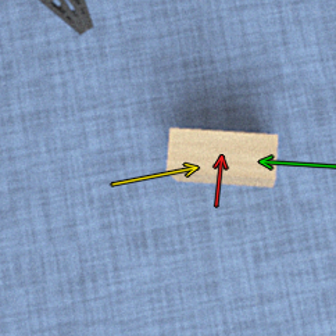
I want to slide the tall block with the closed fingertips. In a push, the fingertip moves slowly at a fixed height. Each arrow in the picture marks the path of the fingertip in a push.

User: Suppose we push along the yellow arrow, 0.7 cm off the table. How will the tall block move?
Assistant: It slides along with almost no turn.
